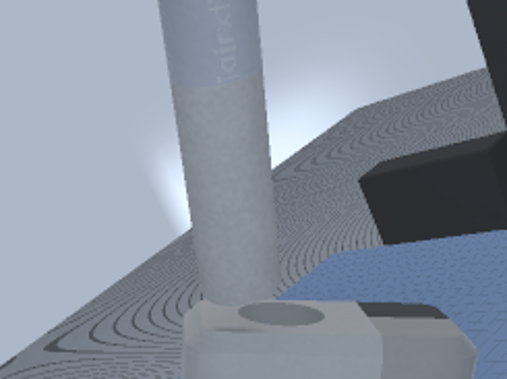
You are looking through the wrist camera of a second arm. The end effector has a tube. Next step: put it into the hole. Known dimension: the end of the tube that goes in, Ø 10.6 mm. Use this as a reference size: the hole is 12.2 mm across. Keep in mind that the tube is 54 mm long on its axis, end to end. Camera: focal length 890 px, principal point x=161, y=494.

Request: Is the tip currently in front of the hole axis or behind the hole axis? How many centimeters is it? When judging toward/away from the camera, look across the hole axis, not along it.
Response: 0.67 cm in front
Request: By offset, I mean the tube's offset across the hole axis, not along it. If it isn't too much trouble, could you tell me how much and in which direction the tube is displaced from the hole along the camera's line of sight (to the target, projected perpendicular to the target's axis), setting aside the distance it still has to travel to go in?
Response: 6.7 mm toward the camera
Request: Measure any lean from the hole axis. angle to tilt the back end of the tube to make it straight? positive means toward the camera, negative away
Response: -11°
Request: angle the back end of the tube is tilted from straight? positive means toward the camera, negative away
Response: +11°
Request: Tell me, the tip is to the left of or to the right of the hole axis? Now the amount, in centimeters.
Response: 0.56 cm left
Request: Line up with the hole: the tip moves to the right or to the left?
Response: Right
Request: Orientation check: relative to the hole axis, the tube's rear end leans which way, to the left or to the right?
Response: Left
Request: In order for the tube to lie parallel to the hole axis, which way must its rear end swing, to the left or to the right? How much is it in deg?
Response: 10° right
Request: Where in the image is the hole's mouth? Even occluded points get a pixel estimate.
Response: x=281, y=313
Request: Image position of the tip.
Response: x=241, y=289
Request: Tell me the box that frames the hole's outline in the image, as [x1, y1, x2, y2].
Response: [237, 302, 324, 325]
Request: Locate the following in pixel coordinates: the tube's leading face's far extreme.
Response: x=242, y=274
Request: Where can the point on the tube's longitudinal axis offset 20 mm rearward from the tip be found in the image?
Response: x=223, y=134
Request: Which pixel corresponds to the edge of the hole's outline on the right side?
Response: x=324, y=316
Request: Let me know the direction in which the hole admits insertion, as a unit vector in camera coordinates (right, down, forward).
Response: [-0.03, 0.89, 0.45]
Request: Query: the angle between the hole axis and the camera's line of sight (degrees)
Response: 75
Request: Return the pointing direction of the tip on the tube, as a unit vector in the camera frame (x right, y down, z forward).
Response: [0.16, 0.79, 0.59]
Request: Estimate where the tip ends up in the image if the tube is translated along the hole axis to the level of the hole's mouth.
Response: x=239, y=324
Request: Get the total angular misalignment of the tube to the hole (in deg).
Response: 15
